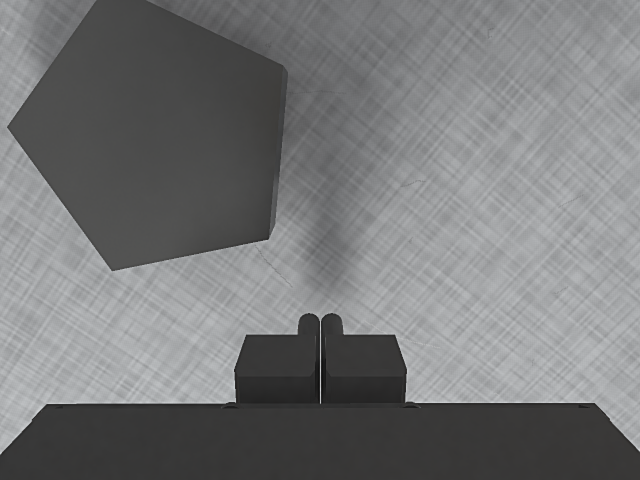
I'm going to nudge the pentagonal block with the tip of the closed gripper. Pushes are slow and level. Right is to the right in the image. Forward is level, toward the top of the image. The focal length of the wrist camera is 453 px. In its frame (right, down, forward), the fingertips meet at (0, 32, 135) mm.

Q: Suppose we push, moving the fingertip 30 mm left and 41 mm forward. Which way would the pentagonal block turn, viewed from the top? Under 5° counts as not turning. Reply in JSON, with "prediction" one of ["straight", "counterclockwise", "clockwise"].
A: {"prediction": "straight"}
